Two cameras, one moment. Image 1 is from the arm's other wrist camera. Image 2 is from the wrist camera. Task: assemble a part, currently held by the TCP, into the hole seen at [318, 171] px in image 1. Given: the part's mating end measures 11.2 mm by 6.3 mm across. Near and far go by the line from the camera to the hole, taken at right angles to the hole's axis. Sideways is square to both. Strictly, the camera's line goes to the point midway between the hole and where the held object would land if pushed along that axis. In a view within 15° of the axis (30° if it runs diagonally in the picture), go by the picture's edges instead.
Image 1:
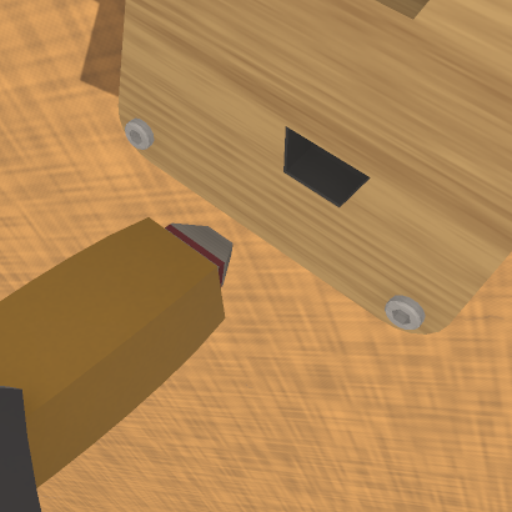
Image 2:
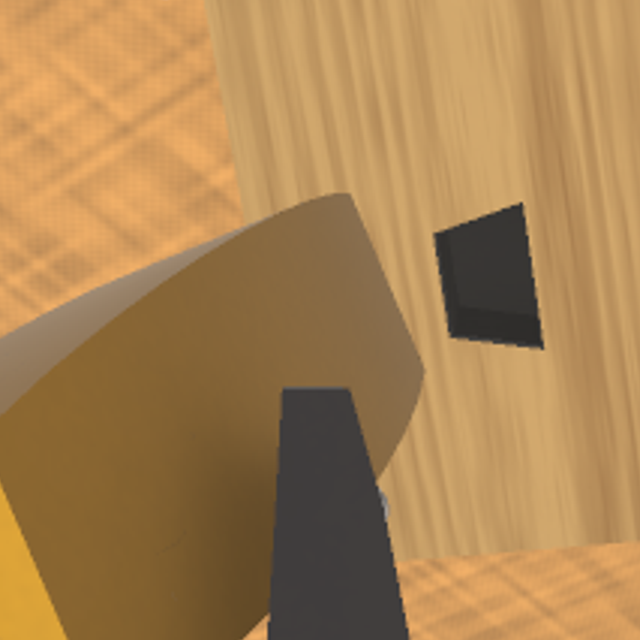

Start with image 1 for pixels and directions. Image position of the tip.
(221, 241)
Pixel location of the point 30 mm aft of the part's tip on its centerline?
(54, 365)
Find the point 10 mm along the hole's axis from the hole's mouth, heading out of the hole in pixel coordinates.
(276, 212)
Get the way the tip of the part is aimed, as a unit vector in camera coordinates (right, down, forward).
[0.78, -0.56, 0.27]
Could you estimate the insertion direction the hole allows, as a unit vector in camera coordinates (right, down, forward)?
[0.68, -0.60, 0.41]
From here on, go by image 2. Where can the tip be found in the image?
(347, 286)
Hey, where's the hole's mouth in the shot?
(487, 281)
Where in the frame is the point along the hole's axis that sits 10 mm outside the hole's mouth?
(477, 327)
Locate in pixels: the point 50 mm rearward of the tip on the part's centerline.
(77, 512)
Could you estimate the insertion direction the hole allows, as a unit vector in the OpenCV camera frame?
[0.10, -0.25, 0.96]
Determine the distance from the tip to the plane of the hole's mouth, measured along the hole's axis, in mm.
12 mm
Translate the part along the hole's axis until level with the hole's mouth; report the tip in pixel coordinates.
(369, 233)
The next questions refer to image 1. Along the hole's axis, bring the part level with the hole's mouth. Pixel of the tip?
(271, 193)
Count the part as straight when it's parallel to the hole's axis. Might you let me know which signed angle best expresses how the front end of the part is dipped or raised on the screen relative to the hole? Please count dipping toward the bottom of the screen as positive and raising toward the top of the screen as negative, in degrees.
+7°
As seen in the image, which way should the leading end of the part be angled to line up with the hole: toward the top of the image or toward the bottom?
top
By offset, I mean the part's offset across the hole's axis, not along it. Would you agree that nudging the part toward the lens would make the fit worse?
No
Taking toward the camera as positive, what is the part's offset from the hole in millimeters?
-10 mm
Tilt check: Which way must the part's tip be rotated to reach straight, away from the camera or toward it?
The tip must be rotated 8° away from the camera.
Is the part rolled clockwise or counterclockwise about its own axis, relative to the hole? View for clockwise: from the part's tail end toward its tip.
Counterclockwise
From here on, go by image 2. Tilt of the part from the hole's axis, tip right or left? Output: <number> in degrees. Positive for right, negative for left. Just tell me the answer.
9
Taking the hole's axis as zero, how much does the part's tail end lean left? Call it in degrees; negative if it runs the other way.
9
